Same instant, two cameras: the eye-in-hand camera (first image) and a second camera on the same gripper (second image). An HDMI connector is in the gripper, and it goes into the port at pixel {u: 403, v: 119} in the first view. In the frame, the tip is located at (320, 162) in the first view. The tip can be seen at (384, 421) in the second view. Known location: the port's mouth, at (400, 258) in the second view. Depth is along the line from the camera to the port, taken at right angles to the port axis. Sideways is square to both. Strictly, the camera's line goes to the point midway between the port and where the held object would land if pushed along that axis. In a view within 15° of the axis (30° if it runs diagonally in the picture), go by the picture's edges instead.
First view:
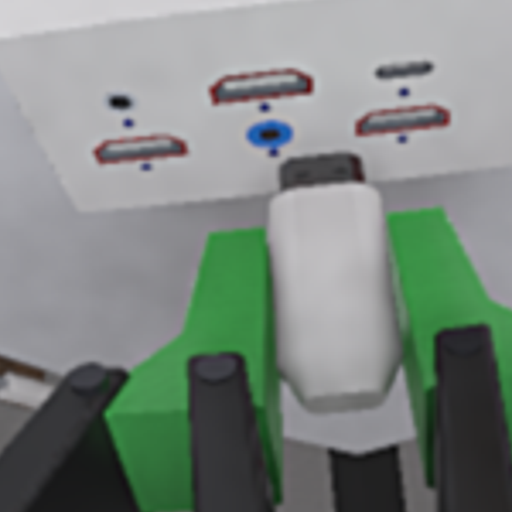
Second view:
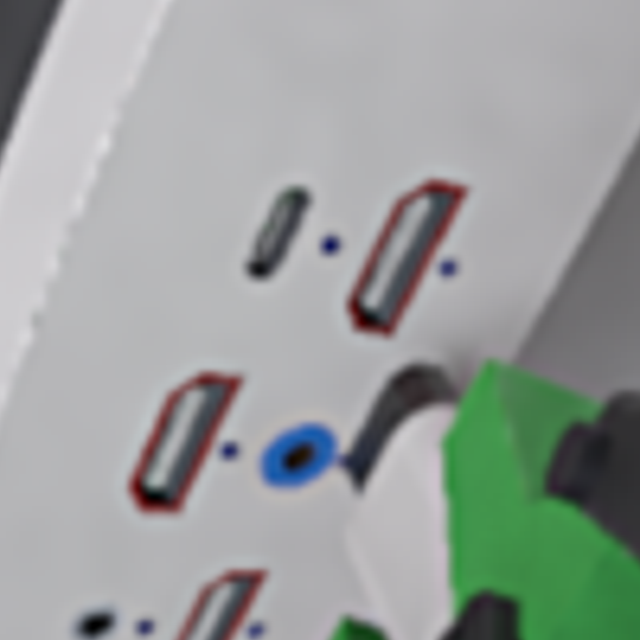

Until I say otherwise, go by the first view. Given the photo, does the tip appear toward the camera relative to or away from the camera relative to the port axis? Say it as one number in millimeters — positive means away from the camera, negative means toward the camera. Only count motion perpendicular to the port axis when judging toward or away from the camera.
3
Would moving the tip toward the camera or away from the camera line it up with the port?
toward
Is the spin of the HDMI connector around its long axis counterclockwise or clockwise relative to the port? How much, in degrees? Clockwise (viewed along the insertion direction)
0°
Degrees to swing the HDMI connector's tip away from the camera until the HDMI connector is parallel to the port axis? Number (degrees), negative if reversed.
-7
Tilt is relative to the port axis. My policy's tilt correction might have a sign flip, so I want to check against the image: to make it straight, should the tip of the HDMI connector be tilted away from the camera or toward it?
The tip should be tilted toward the camera.
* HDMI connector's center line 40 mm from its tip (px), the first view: (342, 381)
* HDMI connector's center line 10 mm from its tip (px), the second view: (423, 491)
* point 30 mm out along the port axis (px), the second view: (577, 477)
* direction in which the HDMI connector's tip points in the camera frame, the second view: [-0.35, -0.54, 0.77]
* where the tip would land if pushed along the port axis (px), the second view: (366, 394)
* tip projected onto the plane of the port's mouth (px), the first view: (317, 142)
